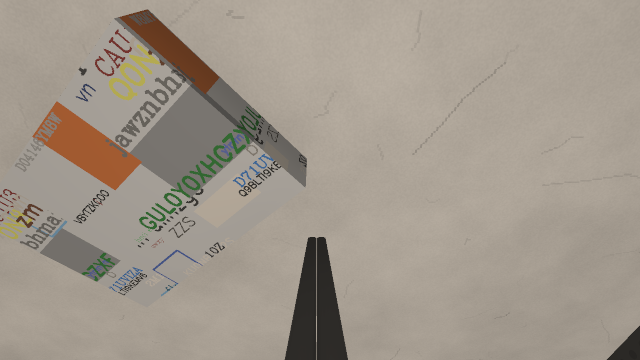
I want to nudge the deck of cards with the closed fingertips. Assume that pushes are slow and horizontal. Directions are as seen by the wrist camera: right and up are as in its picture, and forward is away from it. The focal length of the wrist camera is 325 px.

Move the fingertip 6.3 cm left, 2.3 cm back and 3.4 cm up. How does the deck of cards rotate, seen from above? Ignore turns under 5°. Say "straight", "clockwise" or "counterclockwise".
counterclockwise

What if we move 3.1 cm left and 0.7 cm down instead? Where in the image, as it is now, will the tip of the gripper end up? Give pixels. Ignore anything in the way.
(239, 268)
